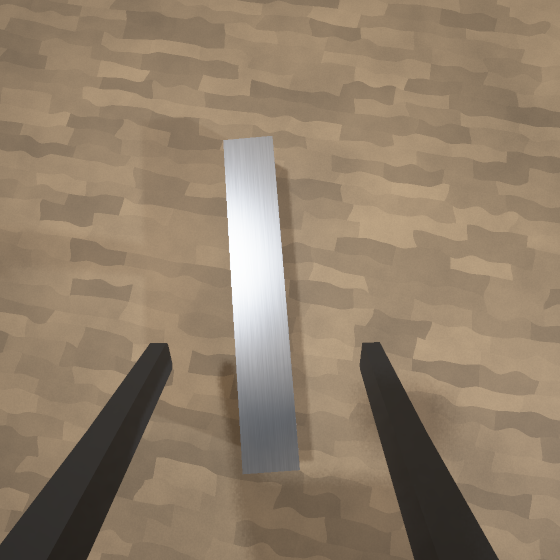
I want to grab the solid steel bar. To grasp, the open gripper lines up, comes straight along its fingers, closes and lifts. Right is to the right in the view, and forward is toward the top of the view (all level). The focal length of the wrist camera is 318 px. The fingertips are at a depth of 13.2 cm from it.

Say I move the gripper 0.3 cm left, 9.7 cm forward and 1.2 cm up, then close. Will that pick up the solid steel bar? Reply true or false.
false

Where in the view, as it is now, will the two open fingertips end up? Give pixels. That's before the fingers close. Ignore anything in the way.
[165, 123] and [352, 119]

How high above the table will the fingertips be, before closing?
6.9 cm
